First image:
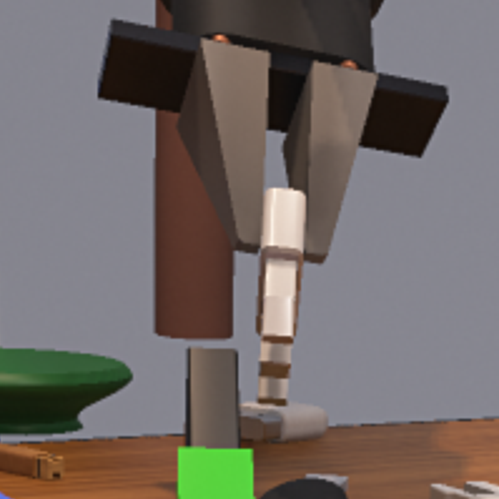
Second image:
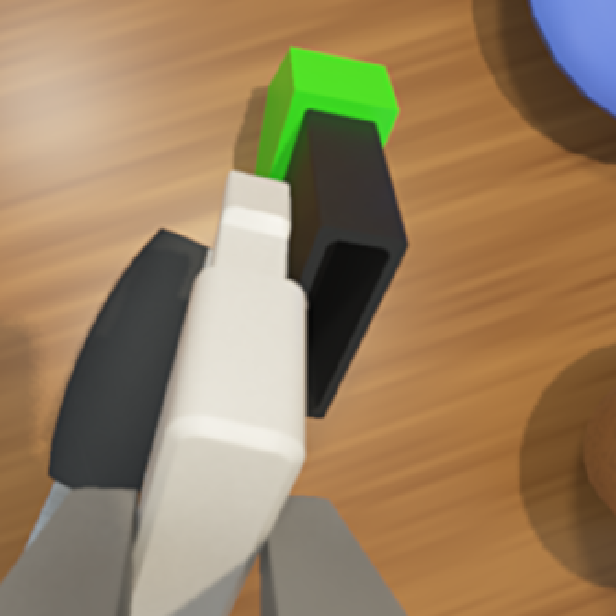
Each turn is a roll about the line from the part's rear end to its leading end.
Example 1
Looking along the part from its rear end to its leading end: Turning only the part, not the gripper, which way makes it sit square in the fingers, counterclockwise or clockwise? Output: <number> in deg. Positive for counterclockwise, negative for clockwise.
10
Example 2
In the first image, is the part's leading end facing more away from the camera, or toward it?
Toward
